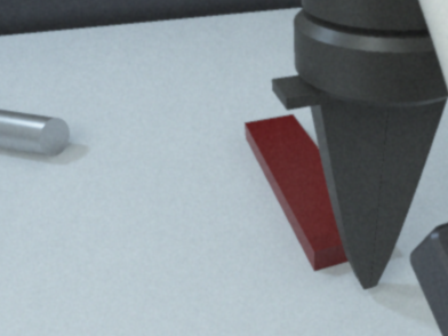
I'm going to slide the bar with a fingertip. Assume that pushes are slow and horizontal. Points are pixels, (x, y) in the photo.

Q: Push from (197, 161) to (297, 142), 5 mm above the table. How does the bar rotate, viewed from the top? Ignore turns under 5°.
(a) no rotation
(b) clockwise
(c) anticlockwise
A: b
